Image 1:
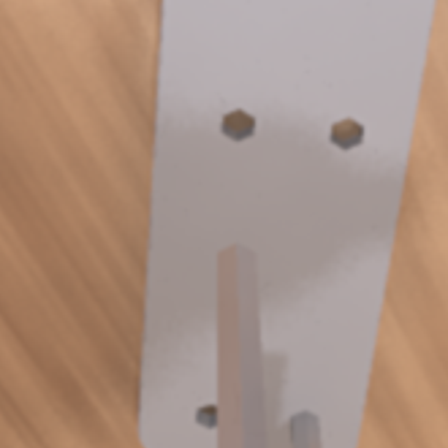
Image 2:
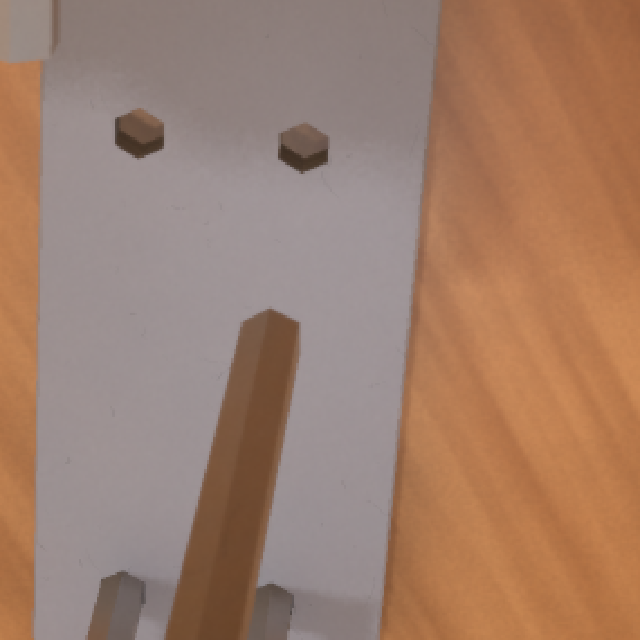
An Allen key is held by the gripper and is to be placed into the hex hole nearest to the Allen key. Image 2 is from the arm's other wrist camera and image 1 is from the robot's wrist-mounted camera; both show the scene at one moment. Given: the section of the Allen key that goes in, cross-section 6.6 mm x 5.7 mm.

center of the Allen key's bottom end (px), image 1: [236, 260]
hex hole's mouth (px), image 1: [238, 125]
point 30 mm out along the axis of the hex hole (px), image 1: [237, 207]
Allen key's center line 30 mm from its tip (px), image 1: [240, 393]
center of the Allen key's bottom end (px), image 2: [271, 334]
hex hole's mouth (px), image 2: [303, 148]
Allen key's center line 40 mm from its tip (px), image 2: [215, 597]
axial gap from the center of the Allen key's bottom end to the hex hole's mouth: 43.9 mm
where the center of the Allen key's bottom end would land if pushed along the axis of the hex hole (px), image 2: [303, 141]
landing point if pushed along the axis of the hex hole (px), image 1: [237, 129]

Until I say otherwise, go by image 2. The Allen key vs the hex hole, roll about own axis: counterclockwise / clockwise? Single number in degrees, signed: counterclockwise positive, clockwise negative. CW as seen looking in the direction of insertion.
+5

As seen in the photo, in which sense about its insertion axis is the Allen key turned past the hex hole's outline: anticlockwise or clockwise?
anticlockwise

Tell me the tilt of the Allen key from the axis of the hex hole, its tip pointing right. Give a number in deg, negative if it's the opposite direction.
+1
